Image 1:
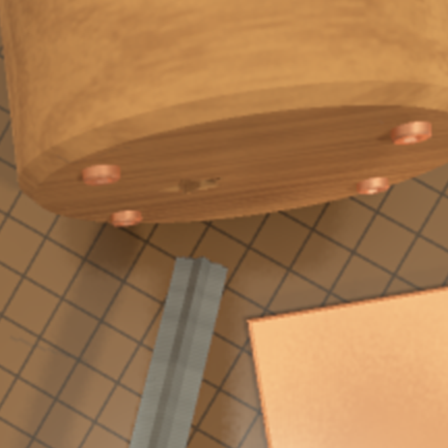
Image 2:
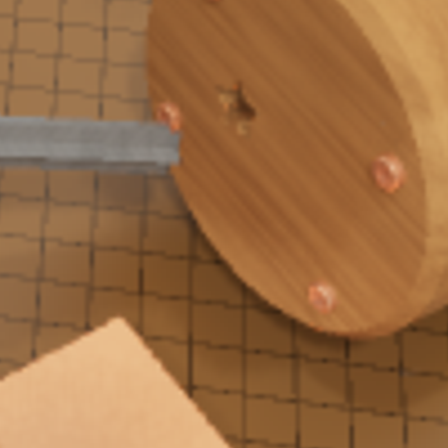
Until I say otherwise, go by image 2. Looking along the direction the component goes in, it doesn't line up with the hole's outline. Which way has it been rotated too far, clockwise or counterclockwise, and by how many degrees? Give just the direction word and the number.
clockwise 21
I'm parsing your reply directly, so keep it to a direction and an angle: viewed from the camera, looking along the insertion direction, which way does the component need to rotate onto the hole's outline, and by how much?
counterclockwise 21°
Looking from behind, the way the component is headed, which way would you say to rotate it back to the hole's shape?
Counterclockwise.
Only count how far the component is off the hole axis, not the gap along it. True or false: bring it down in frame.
False
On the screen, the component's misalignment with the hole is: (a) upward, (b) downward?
(b) downward
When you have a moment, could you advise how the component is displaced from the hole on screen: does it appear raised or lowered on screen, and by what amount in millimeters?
Lowered, 1.5 mm
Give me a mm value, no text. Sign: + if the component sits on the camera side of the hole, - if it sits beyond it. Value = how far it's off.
-3.0
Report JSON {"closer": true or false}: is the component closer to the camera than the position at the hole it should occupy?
{"closer": false}
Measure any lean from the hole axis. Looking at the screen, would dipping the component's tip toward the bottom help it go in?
No
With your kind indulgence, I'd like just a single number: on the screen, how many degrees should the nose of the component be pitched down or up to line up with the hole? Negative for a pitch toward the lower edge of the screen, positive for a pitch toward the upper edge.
+23°
